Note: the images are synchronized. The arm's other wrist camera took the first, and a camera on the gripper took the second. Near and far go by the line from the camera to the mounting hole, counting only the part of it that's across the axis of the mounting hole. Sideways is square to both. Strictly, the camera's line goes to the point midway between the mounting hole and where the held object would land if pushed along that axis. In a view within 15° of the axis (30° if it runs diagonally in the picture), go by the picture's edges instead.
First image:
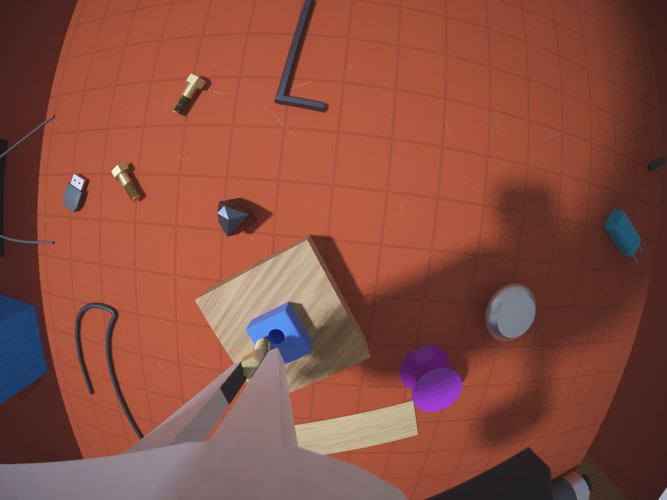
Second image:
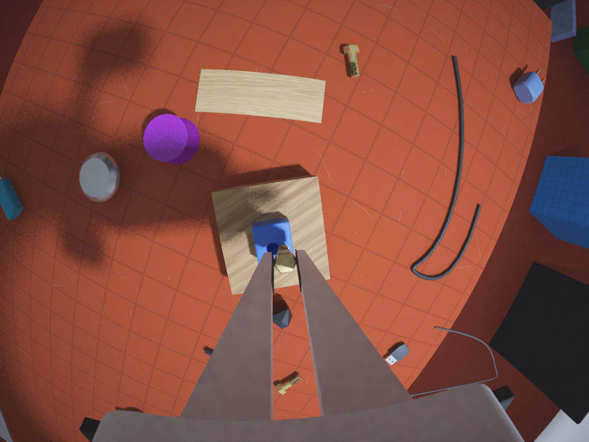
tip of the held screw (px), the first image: (263, 344)
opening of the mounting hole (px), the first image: (276, 336)
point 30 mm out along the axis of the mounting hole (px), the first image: (267, 361)
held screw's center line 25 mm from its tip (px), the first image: (255, 366)
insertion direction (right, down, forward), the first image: [-0.02, -0.15, 0.99]
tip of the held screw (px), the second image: (283, 250)
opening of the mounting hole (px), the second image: (272, 249)
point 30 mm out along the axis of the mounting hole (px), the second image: (274, 263)
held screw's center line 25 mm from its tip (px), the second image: (284, 261)
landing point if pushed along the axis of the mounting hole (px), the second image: (283, 248)
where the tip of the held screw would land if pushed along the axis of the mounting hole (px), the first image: (264, 340)
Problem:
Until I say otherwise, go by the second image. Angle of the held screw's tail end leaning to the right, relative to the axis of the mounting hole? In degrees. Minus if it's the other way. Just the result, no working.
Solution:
-2
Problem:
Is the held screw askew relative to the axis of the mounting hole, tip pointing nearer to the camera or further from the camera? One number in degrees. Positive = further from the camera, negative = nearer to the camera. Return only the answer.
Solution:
1
